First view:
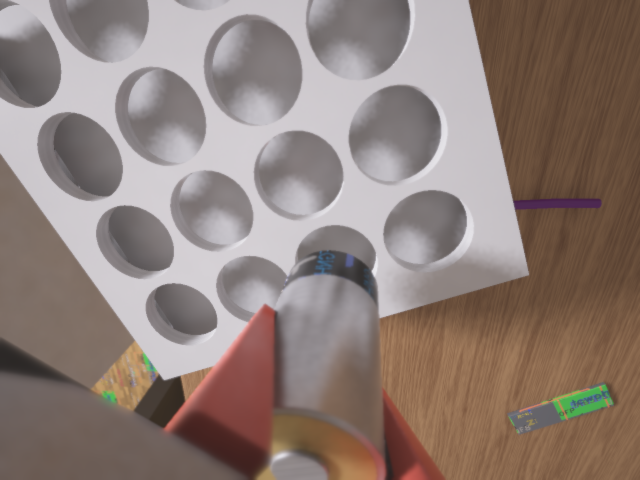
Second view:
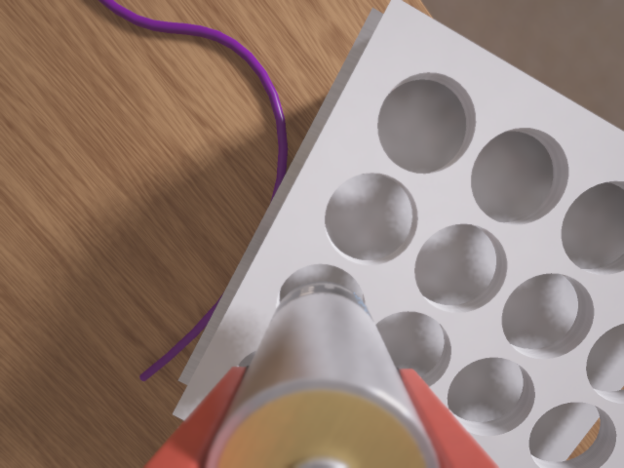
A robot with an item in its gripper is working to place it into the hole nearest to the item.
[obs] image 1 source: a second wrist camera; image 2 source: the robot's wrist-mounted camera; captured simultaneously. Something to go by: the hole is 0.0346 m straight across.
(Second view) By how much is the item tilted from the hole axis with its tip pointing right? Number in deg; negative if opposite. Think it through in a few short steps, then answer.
Tip at (322,331)
50 mm back along its center line: (321,438)
If it were straight, that would be at (322,460)
The difference has a component of 0.7 px left
At about 5.83 px/mm, that's 0.7 / 5.83 = 0.1 mm
Its tail end leans asin(0.1 / 50) = 0° that way
=> 0

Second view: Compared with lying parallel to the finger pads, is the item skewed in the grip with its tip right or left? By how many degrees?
0°

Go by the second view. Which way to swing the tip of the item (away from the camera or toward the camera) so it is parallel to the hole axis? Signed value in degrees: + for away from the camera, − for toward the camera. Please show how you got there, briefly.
Tip at (322,331)
50 mm back along its center line: (321,438)
If it were straight, that would be at (322,460)
The difference has a component of 20.8 px toward the camera
At about 5.18 px/mm, that's 20.8 / 5.18 = 4.0 mm
Its tail end leans asin(4.0 / 50) = 5° that way, so its tip points away from the camera
=> -5
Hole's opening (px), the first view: (335,263)
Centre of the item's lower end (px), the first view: (331,290)
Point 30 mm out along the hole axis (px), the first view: (332,303)
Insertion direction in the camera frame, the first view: [0.08, -0.38, 0.92]
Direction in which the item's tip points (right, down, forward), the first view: [0.13, -0.43, 0.89]
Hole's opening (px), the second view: (320,307)
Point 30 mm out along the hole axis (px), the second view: (320,344)
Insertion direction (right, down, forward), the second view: [0.03, -0.15, 0.99]
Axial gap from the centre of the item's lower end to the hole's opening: 21.7 mm
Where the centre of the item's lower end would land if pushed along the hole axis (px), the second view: (321,306)
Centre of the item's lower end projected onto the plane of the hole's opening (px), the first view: (334,263)

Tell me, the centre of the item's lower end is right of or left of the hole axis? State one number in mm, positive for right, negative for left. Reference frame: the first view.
-0.6
